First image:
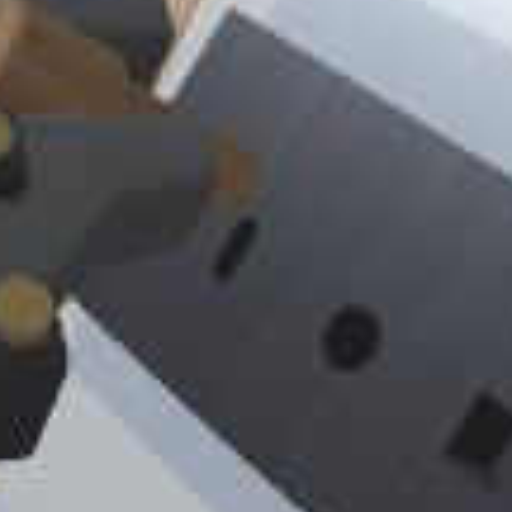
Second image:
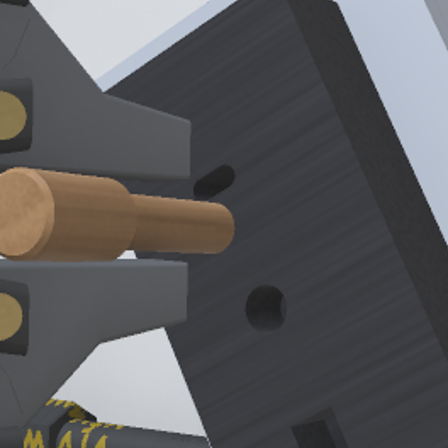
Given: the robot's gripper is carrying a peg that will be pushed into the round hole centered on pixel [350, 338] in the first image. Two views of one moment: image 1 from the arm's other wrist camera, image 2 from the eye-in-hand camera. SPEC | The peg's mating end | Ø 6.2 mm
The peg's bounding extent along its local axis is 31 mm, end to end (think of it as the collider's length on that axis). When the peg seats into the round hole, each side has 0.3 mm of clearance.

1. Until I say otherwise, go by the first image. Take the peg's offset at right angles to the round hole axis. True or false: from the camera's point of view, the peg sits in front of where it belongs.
False

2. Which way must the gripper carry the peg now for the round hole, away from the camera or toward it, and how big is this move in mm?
Toward the camera, 6.1 mm.

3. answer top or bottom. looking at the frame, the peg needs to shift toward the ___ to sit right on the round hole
bottom

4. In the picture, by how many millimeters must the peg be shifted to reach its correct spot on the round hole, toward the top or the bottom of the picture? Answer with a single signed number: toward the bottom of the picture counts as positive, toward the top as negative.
+9.0 mm

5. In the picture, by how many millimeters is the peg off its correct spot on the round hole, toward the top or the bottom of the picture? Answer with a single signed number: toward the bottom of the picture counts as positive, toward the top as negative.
-9.0 mm
